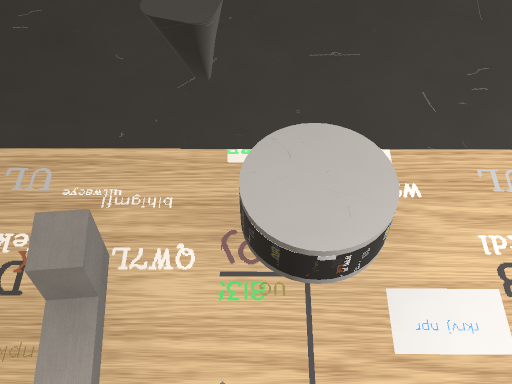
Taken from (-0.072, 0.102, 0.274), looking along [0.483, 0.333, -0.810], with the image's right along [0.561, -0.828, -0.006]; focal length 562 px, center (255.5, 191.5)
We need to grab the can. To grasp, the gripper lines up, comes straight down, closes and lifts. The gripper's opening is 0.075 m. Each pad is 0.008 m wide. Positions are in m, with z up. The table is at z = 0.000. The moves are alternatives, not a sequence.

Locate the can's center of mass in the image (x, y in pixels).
(316, 200)

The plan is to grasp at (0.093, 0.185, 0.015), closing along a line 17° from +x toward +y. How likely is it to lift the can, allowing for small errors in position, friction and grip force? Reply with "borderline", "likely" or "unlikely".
unlikely

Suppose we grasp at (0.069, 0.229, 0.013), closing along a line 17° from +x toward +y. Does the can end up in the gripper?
No
